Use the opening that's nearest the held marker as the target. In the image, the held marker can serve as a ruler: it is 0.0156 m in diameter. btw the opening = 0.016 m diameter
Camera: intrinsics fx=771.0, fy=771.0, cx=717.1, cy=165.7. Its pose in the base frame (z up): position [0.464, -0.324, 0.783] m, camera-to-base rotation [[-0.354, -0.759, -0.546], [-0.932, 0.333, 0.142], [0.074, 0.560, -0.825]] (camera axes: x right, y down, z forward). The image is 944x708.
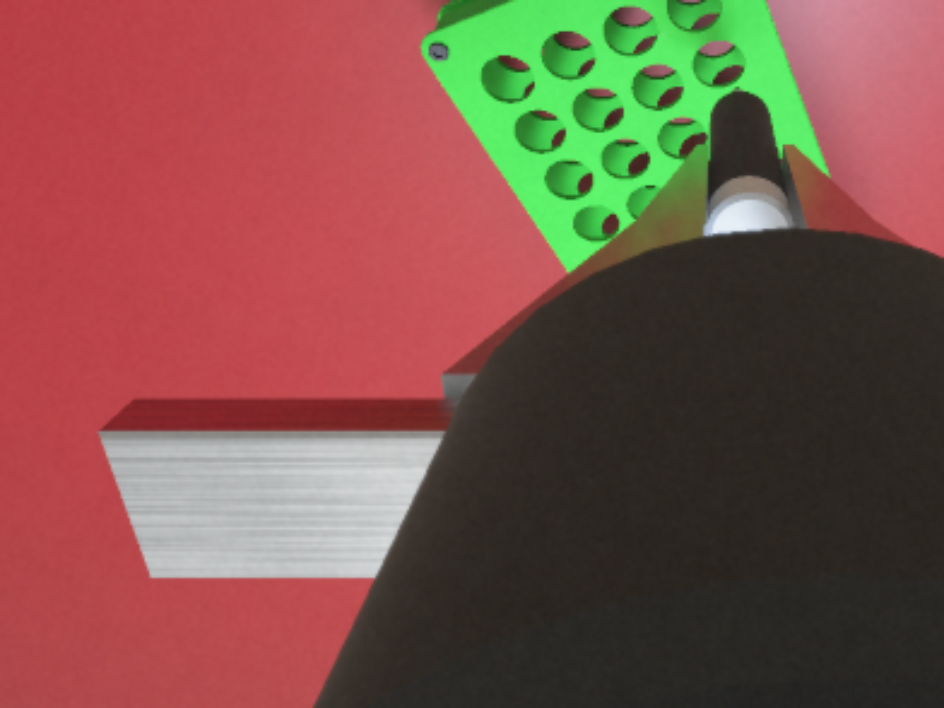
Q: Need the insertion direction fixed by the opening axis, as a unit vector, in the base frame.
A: [0.00, 0.00, -1.00]
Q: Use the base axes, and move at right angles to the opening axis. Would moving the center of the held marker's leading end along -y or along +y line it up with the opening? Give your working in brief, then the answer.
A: Move right ≈ -4.1 mm, along [-0.19, -0.98, 0.00]
Move farther from the camera ≈ -3.0 mm, along [-0.98, 0.19, 0.00]
y: -4.1 × -0.98 + -3.0 × 0.19 = 3.4 mm
So: +y
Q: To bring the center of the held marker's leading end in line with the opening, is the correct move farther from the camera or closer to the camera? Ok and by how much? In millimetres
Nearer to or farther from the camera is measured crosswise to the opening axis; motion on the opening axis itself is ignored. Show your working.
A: Leading end at [737, 89], opening at [718, 64]
Gap along the axis ≈ 11.8 mm
Pushed straight in, it lands at [733, 70]
Its miss has a component of 8.8 px farther from the camera
Scale that way ≈ 2.97 px/mm
Offset = 8.8 / 2.97 = 3.0 mm
So: 3.0 mm closer
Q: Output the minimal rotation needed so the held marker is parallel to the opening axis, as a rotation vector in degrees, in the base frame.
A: [-1, -13, 0]
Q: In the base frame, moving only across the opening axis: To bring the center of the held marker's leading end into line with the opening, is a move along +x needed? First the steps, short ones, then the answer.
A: Move right ≈ -4.1 mm, along [-0.19, -0.98, 0.00]
Move farther from the camera ≈ -3.0 mm, along [-0.98, 0.19, 0.00]
x: -4.1 × -0.19 + -3.0 × -0.98 = 3.7 mm
So: Yes
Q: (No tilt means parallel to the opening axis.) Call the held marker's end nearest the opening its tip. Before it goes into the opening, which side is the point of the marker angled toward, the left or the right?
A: It's angled toward the right.
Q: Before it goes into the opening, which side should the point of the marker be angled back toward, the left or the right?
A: It should be angled back toward the left.
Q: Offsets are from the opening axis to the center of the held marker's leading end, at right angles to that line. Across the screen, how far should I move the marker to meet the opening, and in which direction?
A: 4.1 mm to the left
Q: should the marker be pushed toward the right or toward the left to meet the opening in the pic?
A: toward the left
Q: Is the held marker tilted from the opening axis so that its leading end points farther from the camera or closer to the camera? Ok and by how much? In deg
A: 13 degrees farther
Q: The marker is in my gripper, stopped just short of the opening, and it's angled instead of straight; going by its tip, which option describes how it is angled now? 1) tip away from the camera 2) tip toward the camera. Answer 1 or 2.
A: 1
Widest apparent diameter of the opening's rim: 53 px
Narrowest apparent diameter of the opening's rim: 47 px
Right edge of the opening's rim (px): [745, 59]
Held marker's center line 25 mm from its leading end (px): [739, 115]
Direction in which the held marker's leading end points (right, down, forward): [0.00, -0.36, 0.93]
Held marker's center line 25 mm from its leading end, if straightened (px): [746, 134]
